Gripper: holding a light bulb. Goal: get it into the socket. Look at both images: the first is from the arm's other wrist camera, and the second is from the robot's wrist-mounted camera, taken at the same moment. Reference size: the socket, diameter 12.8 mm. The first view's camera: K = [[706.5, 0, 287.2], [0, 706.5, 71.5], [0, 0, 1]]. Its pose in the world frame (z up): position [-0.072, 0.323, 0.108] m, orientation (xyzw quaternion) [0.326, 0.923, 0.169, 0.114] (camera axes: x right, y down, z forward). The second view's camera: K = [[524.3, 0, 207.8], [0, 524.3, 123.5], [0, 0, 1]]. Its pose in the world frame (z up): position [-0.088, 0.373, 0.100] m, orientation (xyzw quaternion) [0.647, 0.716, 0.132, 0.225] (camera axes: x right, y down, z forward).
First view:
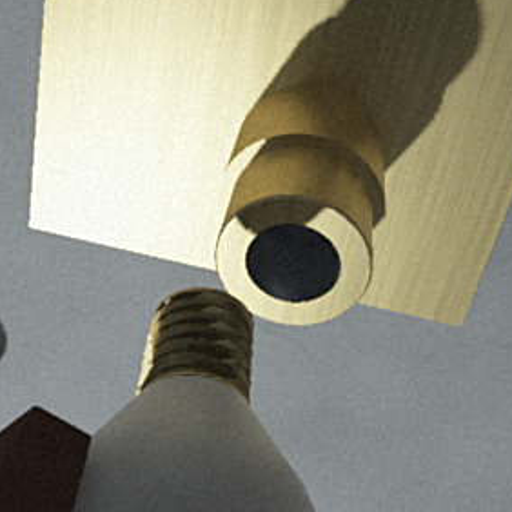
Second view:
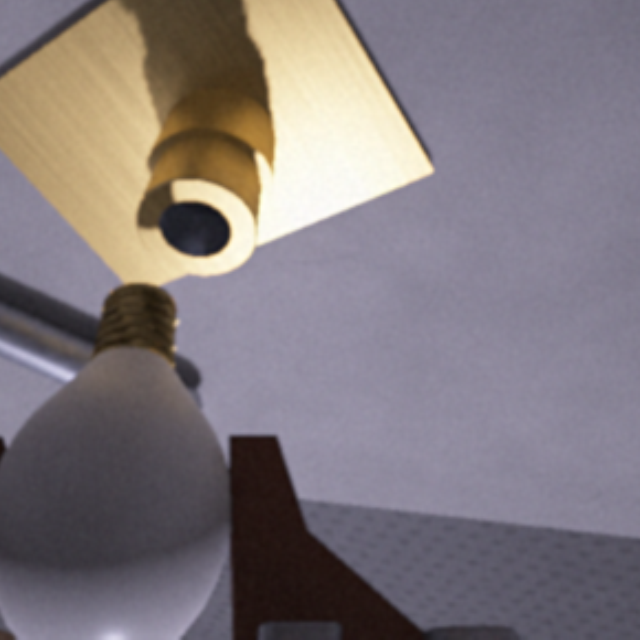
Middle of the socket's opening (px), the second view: (195, 229)
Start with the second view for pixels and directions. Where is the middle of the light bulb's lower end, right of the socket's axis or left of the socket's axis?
Left
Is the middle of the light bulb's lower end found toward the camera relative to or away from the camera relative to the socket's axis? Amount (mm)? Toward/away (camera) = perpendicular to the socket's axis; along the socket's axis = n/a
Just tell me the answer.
8 mm away
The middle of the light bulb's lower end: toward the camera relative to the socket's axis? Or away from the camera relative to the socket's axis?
Away
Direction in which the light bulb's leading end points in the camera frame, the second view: [0.00, -0.49, 0.87]
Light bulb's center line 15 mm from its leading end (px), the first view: (188, 442)
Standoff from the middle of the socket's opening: 12 mm
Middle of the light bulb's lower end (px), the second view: (140, 306)
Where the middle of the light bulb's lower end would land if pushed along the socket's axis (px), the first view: (222, 256)
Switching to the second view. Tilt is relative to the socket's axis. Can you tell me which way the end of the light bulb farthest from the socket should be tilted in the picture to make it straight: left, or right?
Left
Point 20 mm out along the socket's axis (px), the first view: (274, 384)
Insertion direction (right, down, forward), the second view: [0.15, -0.48, 0.86]
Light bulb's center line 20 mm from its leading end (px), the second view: (122, 435)
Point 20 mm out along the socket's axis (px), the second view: (170, 326)
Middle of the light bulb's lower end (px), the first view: (203, 320)
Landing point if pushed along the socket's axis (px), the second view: (158, 254)
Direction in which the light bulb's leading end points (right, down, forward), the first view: [0.00, -0.49, 0.87]
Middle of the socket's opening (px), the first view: (292, 264)
